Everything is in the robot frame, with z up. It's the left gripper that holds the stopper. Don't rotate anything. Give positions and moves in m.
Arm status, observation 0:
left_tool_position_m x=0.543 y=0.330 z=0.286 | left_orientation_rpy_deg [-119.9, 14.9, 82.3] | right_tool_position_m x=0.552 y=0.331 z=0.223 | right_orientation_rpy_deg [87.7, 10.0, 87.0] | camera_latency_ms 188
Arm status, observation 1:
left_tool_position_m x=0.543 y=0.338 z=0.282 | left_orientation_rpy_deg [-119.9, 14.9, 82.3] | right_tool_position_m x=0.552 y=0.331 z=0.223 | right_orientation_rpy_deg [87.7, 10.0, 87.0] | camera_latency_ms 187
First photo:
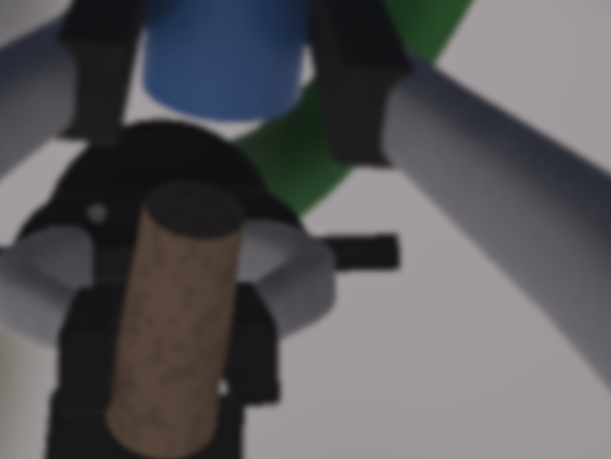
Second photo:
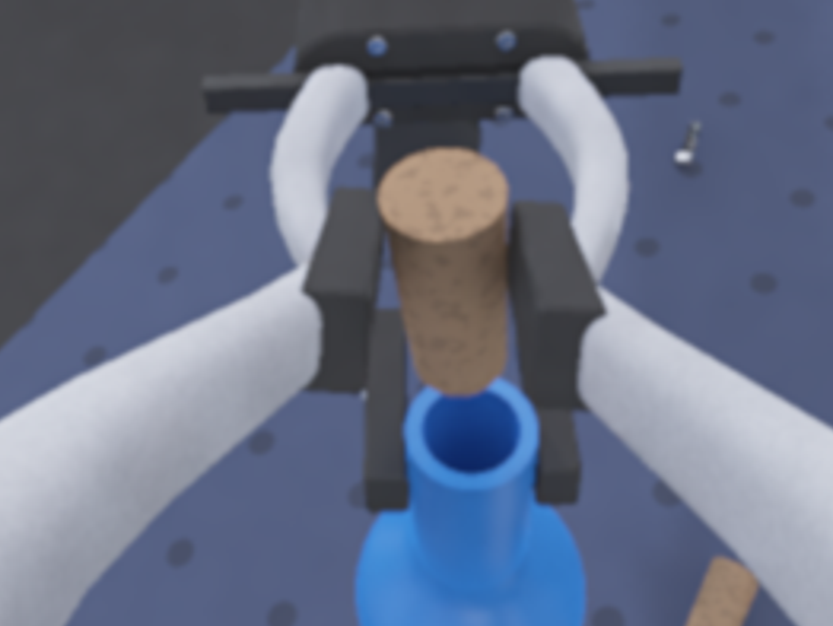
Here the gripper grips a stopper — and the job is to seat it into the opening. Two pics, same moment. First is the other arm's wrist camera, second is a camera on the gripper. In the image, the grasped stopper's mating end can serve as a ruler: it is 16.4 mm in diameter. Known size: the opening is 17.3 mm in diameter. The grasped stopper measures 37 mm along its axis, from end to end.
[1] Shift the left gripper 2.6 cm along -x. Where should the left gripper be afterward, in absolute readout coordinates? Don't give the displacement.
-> x=0.517 y=0.338 z=0.282
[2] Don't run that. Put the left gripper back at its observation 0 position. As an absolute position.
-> x=0.543 y=0.330 z=0.286
